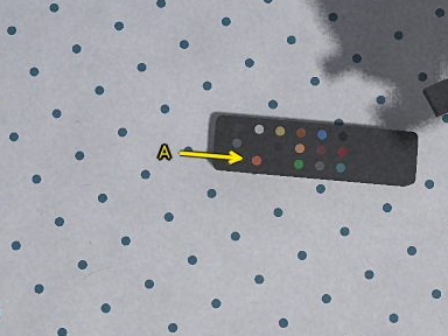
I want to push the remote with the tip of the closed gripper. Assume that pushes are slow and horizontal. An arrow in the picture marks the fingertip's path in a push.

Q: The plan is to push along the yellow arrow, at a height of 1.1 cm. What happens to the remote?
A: It slides along with almost no turn.
